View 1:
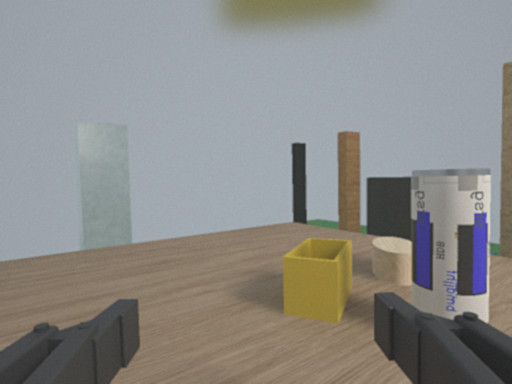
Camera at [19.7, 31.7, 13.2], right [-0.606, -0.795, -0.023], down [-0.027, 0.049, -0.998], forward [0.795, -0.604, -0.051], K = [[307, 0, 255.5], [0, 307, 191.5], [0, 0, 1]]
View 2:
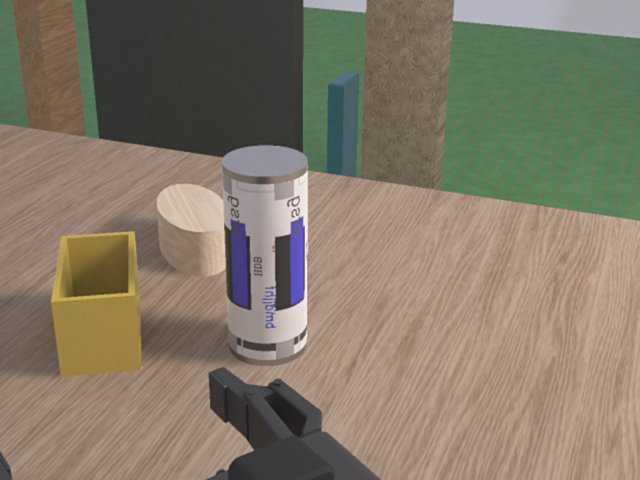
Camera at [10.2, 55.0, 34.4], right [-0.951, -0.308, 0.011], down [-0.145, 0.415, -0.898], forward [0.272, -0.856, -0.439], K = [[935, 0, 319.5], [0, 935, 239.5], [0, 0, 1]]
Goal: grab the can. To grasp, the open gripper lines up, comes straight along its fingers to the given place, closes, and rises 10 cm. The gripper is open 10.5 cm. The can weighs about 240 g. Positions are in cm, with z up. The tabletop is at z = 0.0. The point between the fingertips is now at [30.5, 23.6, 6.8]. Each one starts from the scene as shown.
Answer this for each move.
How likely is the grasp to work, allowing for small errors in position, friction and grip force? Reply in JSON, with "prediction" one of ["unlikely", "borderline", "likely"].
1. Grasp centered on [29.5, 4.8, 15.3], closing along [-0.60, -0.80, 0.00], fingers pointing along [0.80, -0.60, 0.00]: {"prediction": "unlikely"}
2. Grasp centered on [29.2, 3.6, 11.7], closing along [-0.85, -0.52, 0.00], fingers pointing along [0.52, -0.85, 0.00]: {"prediction": "likely"}
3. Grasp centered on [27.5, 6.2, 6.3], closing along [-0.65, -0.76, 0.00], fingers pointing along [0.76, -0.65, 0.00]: {"prediction": "unlikely"}
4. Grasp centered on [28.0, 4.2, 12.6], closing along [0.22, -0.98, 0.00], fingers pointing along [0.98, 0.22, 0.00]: {"prediction": "unlikely"}
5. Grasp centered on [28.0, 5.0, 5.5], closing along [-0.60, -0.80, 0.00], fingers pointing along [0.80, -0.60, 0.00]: {"prediction": "unlikely"}
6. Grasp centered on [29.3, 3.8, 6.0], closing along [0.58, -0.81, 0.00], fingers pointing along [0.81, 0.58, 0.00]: {"prediction": "borderline"}
